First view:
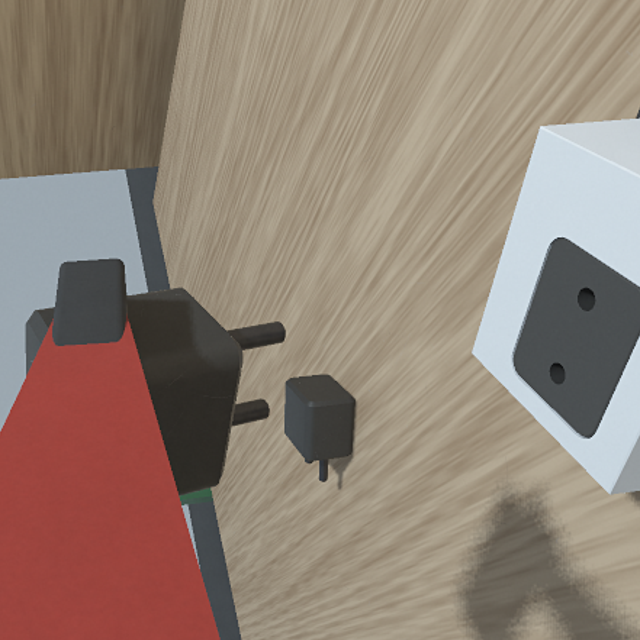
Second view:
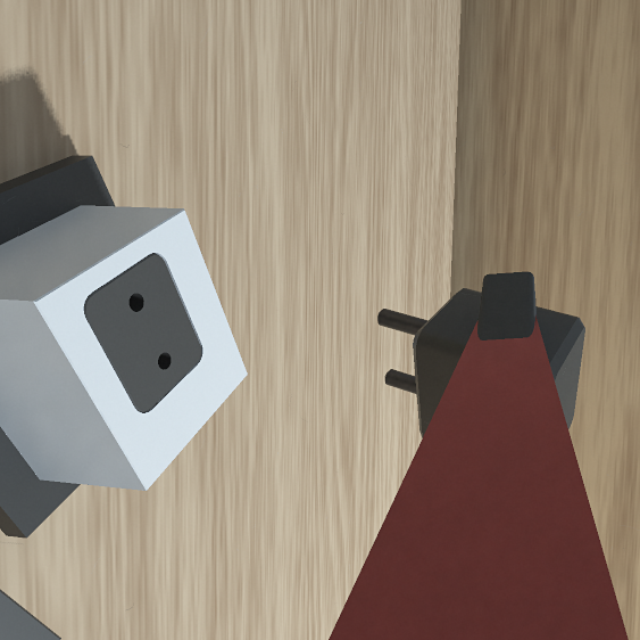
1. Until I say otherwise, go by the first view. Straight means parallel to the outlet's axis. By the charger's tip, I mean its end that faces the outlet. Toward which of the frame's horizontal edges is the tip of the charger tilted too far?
Toward the top edge
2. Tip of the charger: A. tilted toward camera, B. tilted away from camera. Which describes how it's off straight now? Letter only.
B
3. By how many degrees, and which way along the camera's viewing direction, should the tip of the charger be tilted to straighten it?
14° toward the camera
